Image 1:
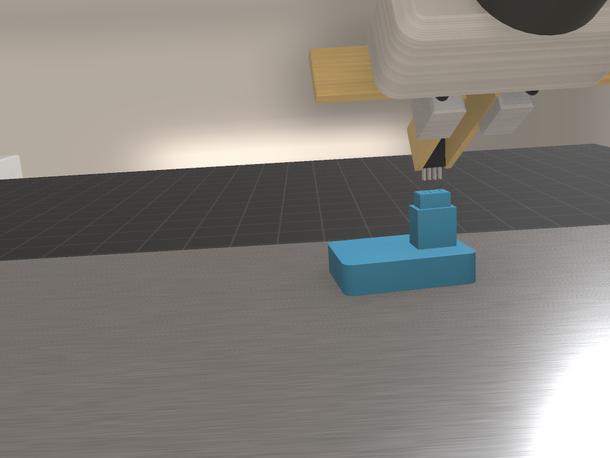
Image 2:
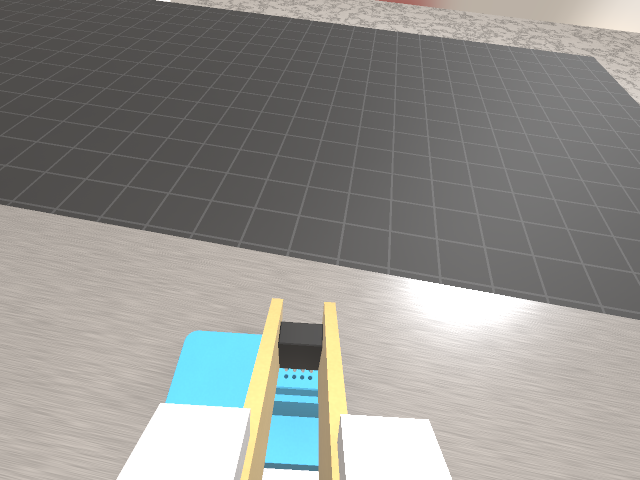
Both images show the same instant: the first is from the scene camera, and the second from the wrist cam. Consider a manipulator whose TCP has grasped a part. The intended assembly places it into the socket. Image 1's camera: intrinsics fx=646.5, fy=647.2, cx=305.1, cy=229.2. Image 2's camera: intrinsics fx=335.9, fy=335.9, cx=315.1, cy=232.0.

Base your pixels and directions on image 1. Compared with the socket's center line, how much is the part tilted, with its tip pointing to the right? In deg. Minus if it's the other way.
0
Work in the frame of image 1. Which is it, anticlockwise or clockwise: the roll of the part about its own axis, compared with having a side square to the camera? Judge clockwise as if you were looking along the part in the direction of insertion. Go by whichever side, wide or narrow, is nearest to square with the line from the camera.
anticlockwise
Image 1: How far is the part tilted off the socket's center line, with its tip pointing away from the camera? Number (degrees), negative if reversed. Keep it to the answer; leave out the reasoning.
0
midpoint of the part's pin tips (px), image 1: (431, 179)
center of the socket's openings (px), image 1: (431, 191)
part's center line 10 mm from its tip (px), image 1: (431, 158)
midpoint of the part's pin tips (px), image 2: (299, 366)
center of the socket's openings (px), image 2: (298, 373)
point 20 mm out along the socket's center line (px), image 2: (300, 348)
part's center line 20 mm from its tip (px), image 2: (300, 338)
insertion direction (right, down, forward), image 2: [-0.06, 0.66, 0.75]
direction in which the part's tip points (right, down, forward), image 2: [-0.06, 0.66, 0.75]
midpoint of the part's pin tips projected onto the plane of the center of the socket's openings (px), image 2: (298, 372)
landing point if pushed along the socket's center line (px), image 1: (432, 191)
